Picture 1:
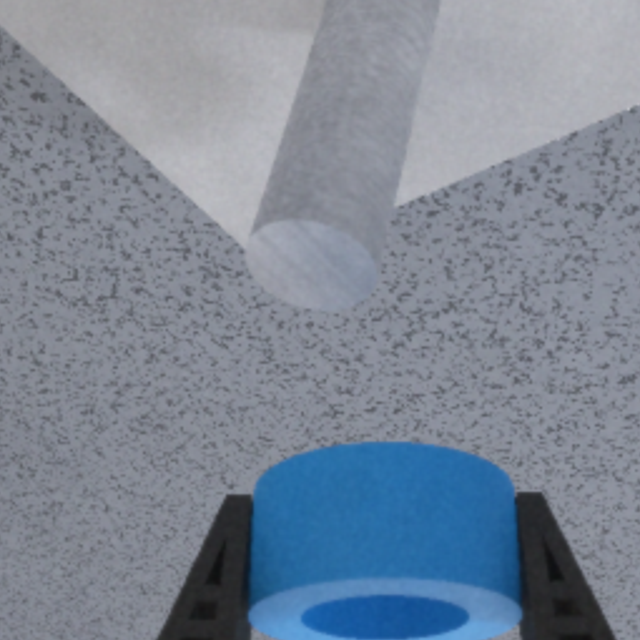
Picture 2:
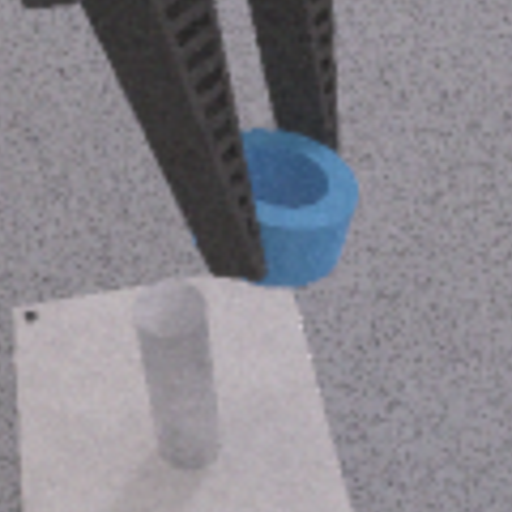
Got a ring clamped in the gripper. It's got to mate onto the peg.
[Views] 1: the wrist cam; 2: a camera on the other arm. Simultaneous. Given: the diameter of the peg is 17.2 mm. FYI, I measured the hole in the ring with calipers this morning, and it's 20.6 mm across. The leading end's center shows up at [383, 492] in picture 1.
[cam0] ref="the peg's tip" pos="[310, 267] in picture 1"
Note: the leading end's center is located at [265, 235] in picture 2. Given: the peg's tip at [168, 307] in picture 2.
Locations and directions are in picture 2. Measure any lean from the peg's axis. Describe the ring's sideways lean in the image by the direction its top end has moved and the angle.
Right, 13°

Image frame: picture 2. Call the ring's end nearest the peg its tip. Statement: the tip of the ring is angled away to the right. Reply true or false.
false

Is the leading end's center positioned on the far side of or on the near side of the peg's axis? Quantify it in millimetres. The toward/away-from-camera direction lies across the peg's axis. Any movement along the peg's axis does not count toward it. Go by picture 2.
far side, 0.3 mm

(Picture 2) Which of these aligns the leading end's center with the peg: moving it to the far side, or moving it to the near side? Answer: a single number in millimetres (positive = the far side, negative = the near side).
-0.3
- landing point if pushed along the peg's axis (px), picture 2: [268, 296]

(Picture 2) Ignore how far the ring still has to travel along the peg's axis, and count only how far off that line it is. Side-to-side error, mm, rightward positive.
23.0 mm

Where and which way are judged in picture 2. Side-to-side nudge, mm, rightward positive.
-23.0 mm
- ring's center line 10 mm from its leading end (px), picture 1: [384, 568]
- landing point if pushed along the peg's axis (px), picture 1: [407, 369]
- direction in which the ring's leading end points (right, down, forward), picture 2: [-0.16, 0.65, 0.74]

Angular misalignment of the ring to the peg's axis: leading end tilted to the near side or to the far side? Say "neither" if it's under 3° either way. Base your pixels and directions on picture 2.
near side

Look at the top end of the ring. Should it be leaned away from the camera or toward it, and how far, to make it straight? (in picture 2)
Toward the camera, 4 degrees

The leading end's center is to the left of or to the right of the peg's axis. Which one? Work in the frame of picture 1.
right

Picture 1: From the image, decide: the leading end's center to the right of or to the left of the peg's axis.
right

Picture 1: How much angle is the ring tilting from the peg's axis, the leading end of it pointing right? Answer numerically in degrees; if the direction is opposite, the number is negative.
-11
